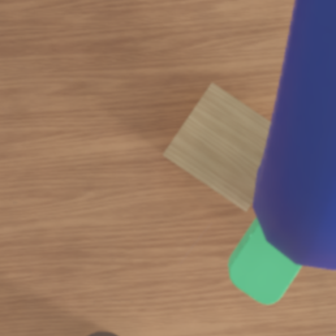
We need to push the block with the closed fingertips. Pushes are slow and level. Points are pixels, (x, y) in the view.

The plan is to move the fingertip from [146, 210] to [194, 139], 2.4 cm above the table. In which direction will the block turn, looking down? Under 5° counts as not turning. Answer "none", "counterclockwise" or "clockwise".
clockwise
